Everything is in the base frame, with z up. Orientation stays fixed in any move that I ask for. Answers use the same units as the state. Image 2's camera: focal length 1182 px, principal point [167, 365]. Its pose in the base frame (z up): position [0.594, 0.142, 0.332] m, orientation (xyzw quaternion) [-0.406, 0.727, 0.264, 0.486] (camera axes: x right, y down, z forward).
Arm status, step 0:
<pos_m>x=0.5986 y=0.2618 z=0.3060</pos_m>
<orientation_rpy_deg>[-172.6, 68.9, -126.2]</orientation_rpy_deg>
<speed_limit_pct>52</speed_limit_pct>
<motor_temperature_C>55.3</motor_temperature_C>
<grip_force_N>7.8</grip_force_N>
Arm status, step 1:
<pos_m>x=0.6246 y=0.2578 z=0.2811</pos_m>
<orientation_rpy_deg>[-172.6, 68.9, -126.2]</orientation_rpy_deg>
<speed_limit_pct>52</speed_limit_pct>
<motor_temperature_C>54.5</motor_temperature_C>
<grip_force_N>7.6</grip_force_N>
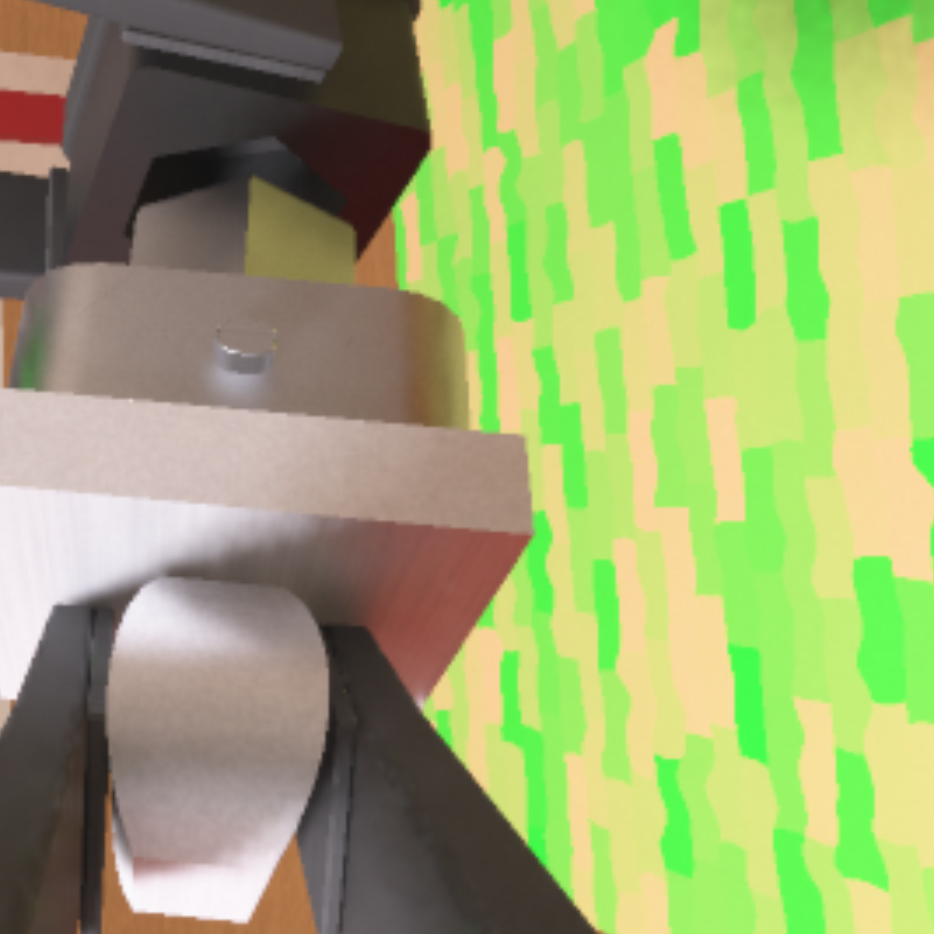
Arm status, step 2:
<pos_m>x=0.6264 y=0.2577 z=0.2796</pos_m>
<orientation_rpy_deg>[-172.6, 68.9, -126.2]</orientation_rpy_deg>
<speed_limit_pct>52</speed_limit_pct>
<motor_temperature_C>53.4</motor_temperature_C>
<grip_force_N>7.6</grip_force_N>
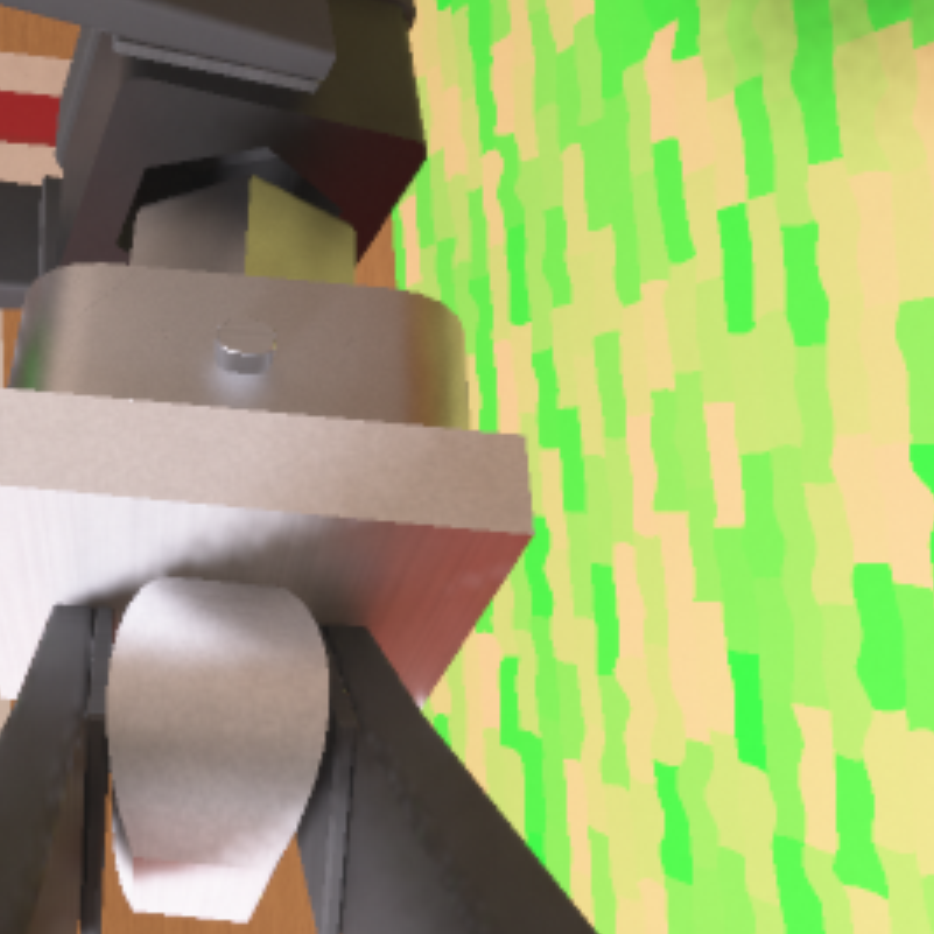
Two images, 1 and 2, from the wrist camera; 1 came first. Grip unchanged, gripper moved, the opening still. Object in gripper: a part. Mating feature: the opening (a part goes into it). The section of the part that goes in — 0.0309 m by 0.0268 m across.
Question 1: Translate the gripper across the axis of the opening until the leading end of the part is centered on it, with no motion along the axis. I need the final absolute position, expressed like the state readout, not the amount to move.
x=0.6262 y=0.2636 z=0.2791
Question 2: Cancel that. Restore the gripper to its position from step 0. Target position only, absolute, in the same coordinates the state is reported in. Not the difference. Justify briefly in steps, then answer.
Now at x=0.6264 y=0.2577 z=0.2796
Move by x=-0.0278 y=0.0041 z=0.0264
x: 0.6264 - 0.0278 = 0.5986
y: 0.2577 + 0.0041 = 0.2618
z: 0.2796 + 0.0264 = 0.3060
Answer: x=0.5986 y=0.2618 z=0.3060
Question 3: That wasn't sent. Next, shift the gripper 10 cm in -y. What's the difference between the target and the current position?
x=0.0000 y=-0.1000 z=0.0000
